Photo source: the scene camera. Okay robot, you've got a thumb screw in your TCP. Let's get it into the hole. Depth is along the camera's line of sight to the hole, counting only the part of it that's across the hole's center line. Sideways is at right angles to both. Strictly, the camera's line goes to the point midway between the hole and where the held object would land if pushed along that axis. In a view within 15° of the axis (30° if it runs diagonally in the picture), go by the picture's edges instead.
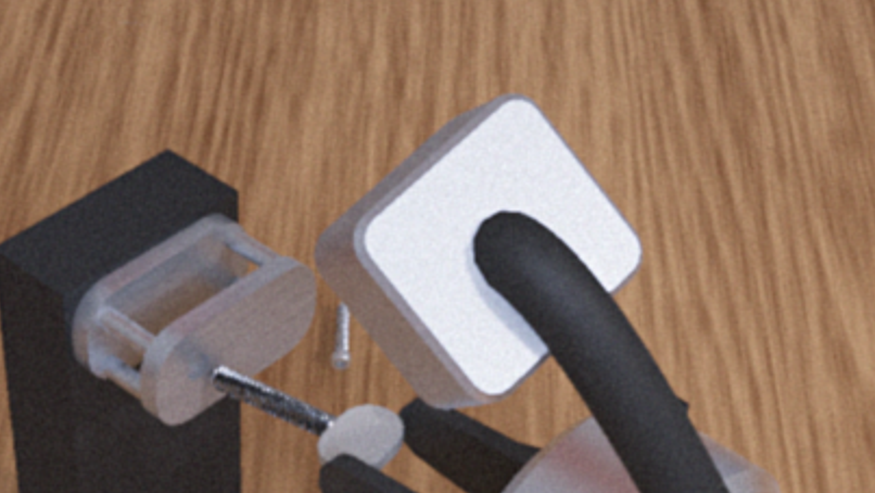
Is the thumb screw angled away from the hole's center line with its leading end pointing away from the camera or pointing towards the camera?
towards

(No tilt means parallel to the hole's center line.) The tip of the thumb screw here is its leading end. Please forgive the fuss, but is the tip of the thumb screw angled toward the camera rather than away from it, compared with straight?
Yes

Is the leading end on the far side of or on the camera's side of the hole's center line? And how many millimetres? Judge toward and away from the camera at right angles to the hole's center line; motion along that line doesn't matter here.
7.1 mm to the far side

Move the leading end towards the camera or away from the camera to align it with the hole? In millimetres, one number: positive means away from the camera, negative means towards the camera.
-7.1

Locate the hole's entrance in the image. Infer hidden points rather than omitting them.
[197, 367]

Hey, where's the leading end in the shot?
[217, 376]

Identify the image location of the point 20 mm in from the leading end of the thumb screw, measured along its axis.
[289, 409]

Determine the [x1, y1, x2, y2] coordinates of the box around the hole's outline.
[187, 354, 208, 379]

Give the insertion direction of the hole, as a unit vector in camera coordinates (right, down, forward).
[-0.76, -0.47, 0.46]

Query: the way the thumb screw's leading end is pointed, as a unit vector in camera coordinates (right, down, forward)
[-0.85, -0.37, 0.37]

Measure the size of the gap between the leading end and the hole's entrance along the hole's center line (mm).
1.3

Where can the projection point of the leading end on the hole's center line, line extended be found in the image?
[201, 369]

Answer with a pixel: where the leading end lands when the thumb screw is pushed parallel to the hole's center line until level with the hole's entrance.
[213, 373]
